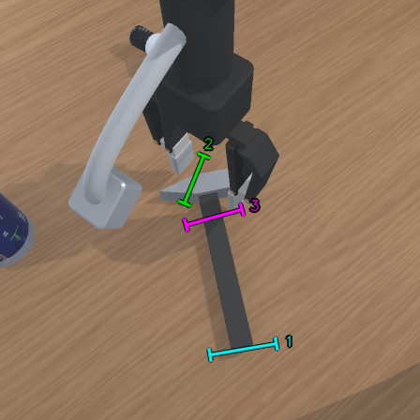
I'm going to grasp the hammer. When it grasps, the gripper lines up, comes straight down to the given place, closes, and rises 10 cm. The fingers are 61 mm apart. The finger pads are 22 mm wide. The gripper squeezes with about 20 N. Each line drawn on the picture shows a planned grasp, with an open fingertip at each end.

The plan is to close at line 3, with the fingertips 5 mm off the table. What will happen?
It's held firmly, and lifts cleanly.
